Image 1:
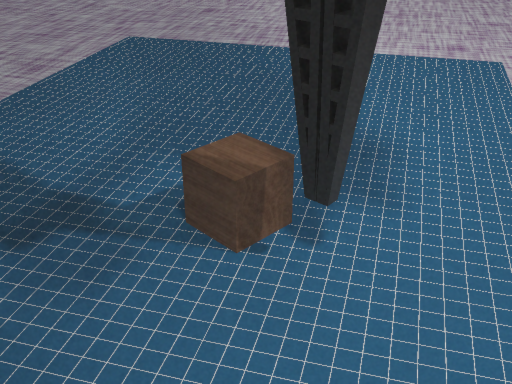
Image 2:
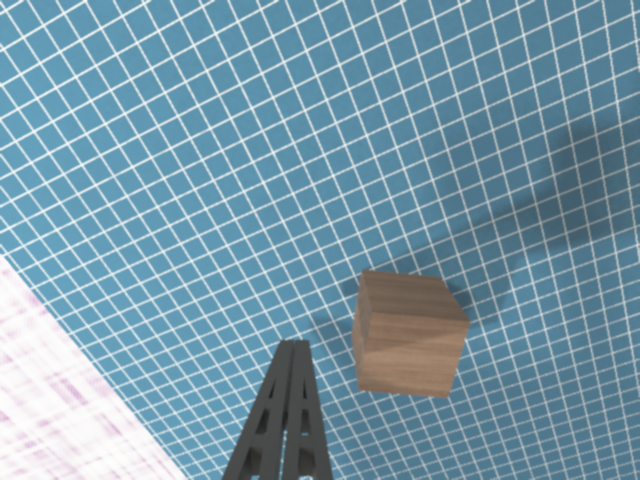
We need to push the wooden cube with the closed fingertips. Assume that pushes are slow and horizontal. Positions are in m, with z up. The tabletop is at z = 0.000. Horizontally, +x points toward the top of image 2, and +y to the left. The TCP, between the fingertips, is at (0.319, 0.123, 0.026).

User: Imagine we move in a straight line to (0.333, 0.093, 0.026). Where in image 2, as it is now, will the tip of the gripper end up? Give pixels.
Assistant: (385, 312)

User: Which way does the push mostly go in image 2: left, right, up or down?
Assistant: right

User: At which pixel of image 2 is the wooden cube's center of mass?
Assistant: (401, 329)

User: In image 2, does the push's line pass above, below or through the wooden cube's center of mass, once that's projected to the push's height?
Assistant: Above it

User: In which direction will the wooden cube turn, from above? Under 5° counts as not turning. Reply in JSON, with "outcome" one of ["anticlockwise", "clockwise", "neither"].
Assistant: {"outcome": "clockwise"}
